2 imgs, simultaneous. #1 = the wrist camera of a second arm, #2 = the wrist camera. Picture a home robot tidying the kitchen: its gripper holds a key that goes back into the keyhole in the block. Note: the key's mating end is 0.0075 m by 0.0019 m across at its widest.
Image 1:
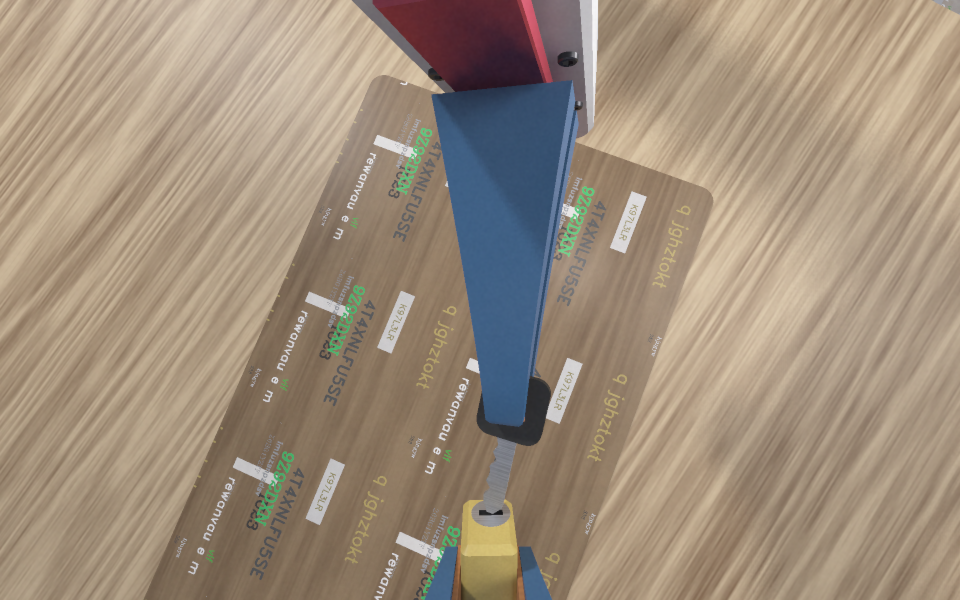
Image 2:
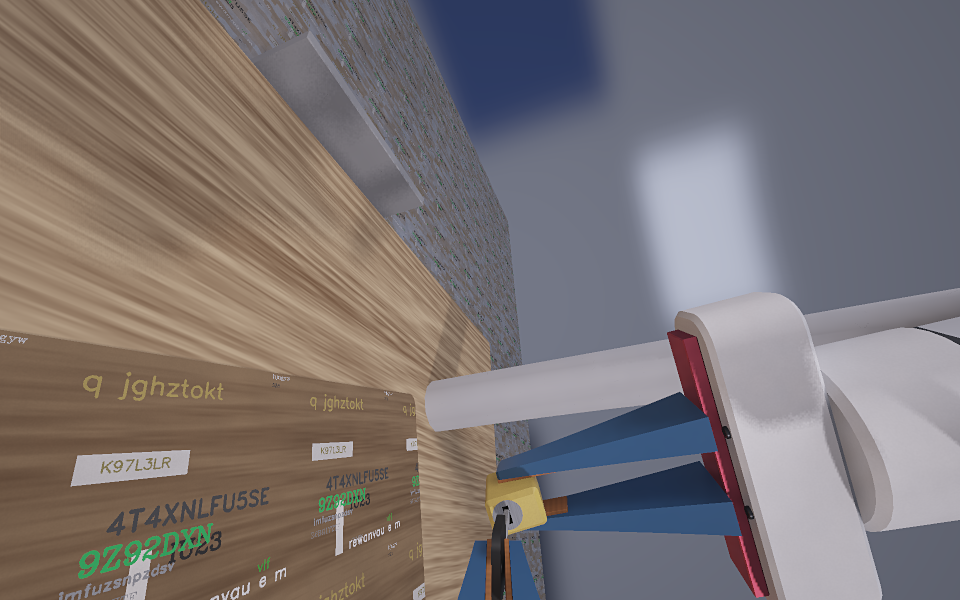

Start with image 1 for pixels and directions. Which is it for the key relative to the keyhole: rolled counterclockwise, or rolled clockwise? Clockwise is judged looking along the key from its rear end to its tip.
Clockwise

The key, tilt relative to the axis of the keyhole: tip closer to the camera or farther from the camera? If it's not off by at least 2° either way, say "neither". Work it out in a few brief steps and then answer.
Tip at [490, 511]
30 mm back along its center line: [508, 429]
If it were straight, that would be at [490, 429]
The difference has a component of 2.5 px farther from the camera
At about 1.44 px/mm, that's 2.5 / 1.44 = 1.7 mm
Its rear end leans asin(1.7 / 30) = 3° that way, so its tip points closer to the camera
Final answer: Closer

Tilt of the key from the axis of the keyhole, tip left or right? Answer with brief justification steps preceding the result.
Tip at [490, 511]
30 mm back along its center line: [508, 429]
If it were straight, that would be at [490, 429]
The difference has a component of 17.5 px right
At about 2.99 px/mm, that's 17.5 / 2.99 = 5.9 mm
Its rear end leans asin(5.9 / 30) = 11° that way, so its tip points left
Final answer: Left

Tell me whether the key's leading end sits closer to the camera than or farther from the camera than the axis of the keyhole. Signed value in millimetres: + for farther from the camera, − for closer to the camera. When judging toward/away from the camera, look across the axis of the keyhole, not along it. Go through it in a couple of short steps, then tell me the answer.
Image 1: tip at [490, 511], keyhole at [490, 512]
Image 2: tip at [507, 516], keyhole at [507, 515]
Let g be the gap along the axis, d the offset away from image 1's camera, and s the offset to the right in image 1
s ≈ -0.2 mm
In image 1 it looks 0.5 mm out along the axis: 0.79 g + 0.61 d = 0.5
In image 2 it looks -0.2 mm across the axis (right is positive): -0.98 d - 0.21 s = -0.2
Solving: g = 0.4 mm, d = 0.2 mm
Final answer: 0.2

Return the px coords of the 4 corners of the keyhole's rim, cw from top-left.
[478, 510], [502, 509], [503, 515], [478, 515]

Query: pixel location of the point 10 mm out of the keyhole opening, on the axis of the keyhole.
[490, 486]

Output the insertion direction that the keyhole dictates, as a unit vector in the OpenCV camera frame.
[0.00, 0.99, 0.16]

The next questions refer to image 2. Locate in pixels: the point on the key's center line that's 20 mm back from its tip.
[503, 535]

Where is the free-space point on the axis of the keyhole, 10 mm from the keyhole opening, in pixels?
[508, 528]

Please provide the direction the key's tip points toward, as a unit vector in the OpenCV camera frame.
[0.12, 0.16, 0.98]

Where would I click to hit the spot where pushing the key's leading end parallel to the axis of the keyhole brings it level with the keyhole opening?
[507, 515]

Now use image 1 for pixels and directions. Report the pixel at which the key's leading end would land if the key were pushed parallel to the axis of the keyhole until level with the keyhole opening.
[490, 512]
